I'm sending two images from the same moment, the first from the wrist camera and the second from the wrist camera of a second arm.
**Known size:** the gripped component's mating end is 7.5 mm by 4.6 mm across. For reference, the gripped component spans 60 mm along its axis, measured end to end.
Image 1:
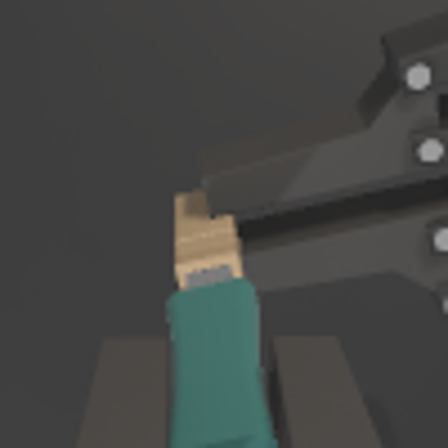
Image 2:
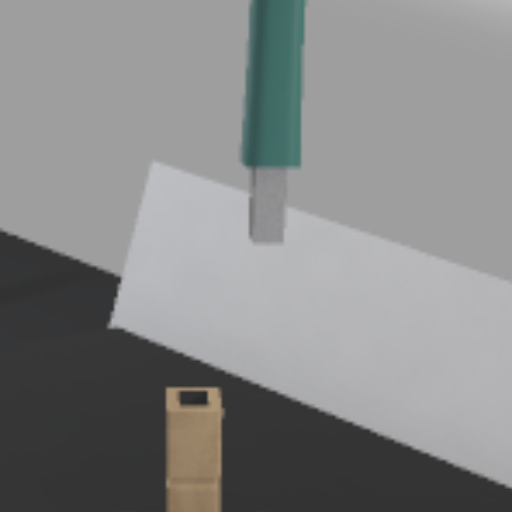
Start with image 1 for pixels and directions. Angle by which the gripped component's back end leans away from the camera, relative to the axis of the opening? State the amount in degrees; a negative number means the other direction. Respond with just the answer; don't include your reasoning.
0

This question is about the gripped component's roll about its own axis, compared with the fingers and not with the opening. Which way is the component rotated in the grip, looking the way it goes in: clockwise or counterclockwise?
counterclockwise

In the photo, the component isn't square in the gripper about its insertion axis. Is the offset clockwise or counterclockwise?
Counterclockwise

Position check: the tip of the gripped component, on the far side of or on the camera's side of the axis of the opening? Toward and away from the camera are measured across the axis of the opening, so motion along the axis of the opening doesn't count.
camera's side

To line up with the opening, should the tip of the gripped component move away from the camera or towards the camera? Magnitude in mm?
10.7 mm away

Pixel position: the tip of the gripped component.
x=211, y=280

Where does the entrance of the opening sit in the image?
x=210, y=280

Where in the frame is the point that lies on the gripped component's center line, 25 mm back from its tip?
x=215, y=345

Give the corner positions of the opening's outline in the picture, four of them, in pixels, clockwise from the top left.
x=187, y=273, x=227, y=264, x=233, y=287, x=193, y=296

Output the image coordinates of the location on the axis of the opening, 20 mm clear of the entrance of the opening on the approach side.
x=213, y=323

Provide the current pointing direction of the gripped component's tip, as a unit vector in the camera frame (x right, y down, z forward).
[0.00, -0.41, 0.91]

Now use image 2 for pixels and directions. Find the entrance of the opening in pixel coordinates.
x=193, y=398

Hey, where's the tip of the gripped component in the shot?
x=265, y=239

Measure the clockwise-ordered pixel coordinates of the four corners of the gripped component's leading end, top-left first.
x=248, y=235, x=277, y=235, x=283, y=243, x=252, y=243

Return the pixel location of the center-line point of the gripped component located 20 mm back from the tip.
x=272, y=96

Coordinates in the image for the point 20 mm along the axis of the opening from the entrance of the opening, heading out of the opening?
x=195, y=277

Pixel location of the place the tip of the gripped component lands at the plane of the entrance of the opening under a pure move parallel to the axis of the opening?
x=258, y=402

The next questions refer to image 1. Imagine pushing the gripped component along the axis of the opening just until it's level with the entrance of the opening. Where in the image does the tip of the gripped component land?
x=207, y=227
